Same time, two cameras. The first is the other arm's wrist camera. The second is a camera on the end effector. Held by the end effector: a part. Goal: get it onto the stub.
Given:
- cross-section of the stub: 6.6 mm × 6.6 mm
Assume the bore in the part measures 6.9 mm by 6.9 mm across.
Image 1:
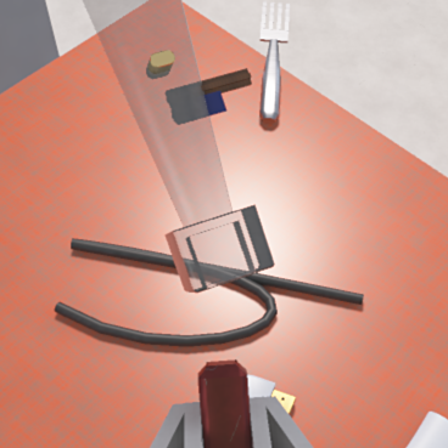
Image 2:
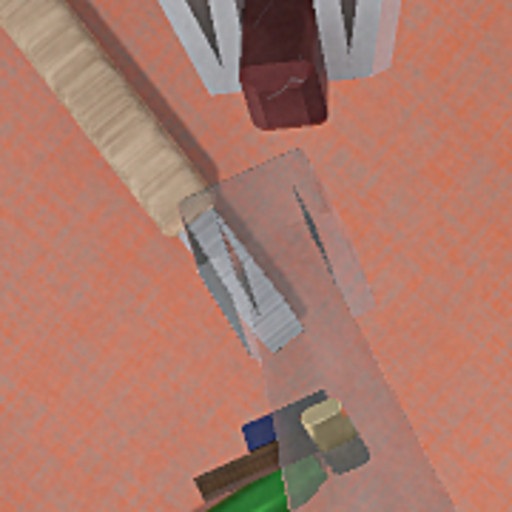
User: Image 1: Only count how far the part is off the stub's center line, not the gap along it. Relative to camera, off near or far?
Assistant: Far
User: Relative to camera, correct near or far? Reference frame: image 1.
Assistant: Near
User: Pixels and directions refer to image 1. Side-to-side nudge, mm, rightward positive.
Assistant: -2 mm
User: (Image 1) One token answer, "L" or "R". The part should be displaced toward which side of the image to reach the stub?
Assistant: L
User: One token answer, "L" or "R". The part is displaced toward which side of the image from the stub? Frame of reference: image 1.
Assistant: R
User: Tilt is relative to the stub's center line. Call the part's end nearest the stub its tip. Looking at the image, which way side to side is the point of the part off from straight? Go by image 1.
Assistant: Right
